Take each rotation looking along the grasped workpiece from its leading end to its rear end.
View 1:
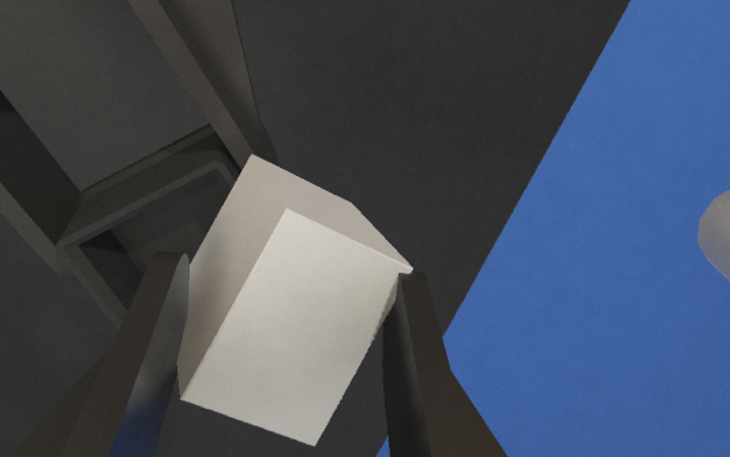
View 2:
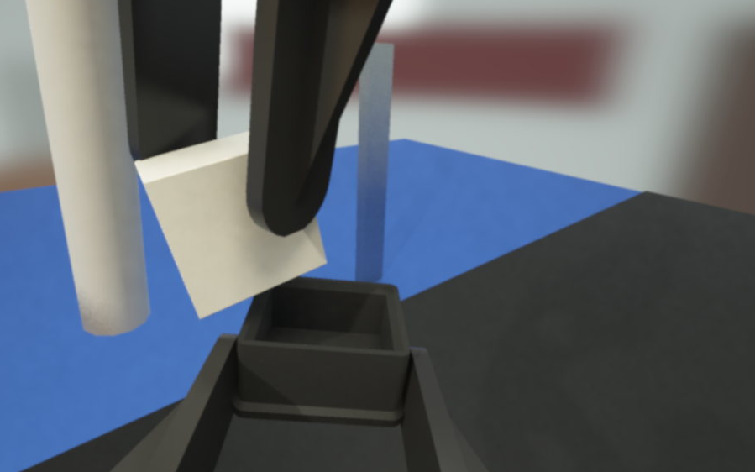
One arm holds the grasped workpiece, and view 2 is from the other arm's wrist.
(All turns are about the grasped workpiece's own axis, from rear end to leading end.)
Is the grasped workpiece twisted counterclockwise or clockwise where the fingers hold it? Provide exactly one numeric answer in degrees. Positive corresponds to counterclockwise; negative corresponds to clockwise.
25
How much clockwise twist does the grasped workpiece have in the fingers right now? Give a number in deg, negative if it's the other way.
-25
